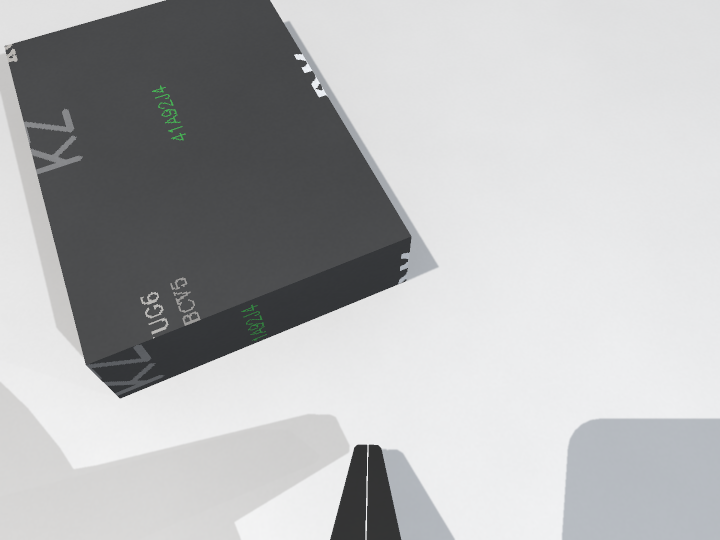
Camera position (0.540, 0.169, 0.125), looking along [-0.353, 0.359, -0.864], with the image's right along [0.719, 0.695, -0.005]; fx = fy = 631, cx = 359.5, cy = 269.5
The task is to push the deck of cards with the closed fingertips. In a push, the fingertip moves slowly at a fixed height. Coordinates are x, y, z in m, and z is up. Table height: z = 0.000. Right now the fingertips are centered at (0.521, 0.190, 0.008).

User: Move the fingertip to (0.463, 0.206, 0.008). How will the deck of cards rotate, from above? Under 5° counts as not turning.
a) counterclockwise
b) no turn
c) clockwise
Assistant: b

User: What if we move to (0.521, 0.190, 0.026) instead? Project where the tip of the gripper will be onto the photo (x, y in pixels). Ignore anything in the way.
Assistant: (368, 427)
